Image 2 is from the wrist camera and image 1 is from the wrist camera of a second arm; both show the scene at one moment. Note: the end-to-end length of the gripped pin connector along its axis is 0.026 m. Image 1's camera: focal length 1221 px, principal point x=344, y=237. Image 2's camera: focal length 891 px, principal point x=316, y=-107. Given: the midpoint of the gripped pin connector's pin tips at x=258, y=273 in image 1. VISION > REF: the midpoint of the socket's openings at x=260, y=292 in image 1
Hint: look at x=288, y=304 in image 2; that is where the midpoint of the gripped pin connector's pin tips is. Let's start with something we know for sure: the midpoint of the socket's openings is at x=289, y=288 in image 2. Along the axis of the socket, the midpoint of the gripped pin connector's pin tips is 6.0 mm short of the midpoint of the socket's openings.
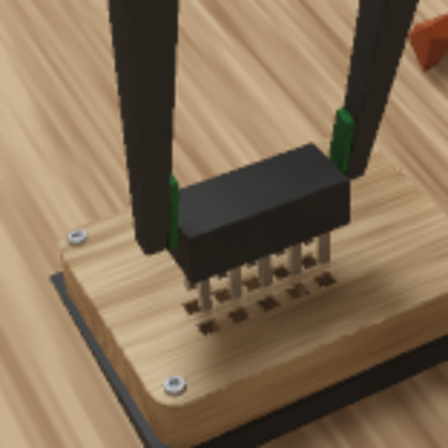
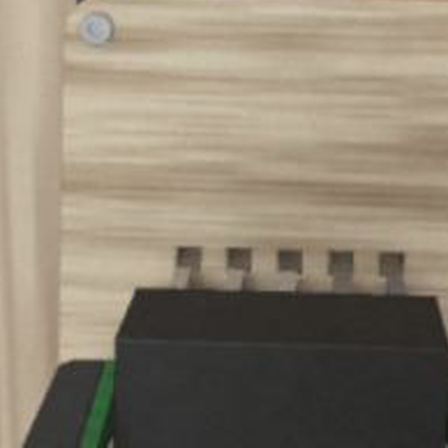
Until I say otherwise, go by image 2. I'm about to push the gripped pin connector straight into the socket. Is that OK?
Yes. It's lined up and straight, so guide it straight in.
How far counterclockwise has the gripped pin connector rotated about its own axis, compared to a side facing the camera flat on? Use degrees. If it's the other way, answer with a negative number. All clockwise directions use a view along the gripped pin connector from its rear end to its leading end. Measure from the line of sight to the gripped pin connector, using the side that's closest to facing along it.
2
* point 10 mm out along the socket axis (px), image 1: x=258, y=262
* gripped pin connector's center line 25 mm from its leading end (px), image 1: x=253, y=192
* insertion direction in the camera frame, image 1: [-0.01, 0.75, 0.66]
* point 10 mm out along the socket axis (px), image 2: x=287, y=321
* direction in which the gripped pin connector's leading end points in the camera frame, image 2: [0.00, -0.04, 1.00]
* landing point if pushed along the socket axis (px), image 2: x=289, y=285
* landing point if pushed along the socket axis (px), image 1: x=259, y=291
